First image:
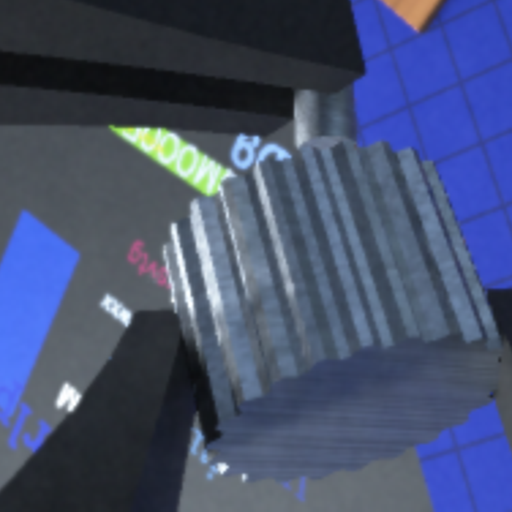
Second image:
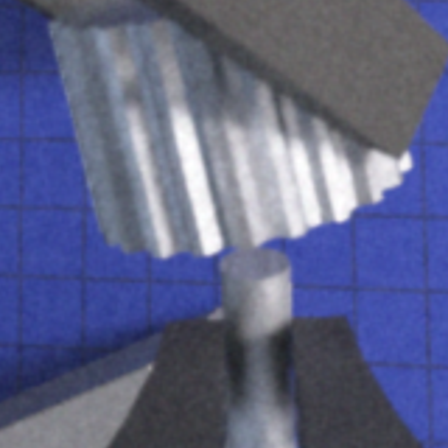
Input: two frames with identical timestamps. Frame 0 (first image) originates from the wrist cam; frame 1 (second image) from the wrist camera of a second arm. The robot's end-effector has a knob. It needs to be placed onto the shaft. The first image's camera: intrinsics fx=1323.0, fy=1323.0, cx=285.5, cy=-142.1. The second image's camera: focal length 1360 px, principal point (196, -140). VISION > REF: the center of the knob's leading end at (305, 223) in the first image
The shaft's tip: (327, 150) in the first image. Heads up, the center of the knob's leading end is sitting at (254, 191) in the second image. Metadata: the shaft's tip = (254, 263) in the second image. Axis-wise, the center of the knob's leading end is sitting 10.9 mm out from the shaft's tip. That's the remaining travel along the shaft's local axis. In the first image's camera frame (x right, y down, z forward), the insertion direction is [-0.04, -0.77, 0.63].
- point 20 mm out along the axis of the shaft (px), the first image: (338, 302)

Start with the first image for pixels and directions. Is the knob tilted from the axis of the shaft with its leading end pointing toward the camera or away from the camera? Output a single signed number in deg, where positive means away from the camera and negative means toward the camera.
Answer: 4
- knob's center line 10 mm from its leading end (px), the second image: (234, 105)
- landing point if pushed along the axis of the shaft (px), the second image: (258, 281)

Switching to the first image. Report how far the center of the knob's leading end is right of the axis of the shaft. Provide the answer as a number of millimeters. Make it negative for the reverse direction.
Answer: -3

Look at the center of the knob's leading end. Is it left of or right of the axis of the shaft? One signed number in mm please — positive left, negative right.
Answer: 3
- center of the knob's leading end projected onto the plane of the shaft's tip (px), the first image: (300, 142)
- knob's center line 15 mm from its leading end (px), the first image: (339, 337)
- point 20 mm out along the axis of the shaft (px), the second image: (248, 100)

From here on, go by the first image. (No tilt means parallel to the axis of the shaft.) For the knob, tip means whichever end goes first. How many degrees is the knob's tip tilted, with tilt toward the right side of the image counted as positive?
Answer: -12°

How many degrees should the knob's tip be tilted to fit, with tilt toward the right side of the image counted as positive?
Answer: 12°

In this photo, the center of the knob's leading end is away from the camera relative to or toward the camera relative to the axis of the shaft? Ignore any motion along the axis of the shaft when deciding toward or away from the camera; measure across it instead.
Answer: toward

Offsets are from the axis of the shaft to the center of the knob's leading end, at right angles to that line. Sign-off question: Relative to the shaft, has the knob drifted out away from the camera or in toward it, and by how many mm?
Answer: In toward the camera, 3 mm

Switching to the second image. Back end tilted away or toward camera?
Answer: away

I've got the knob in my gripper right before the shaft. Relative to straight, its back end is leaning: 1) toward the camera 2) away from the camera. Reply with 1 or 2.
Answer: 2
